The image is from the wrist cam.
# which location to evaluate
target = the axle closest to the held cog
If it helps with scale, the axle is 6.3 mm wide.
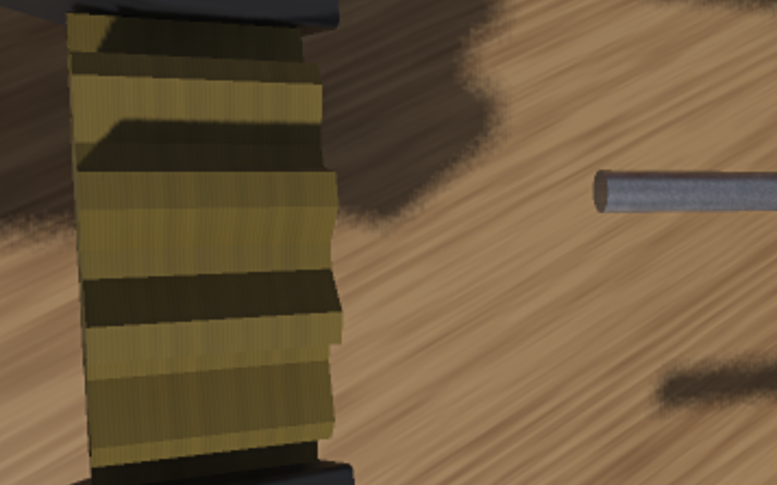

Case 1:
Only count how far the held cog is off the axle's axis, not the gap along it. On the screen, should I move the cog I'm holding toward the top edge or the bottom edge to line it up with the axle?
top
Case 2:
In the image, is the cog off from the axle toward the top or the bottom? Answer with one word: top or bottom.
bottom
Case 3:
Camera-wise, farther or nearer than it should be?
Nearer
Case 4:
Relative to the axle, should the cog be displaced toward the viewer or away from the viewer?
Away from the viewer
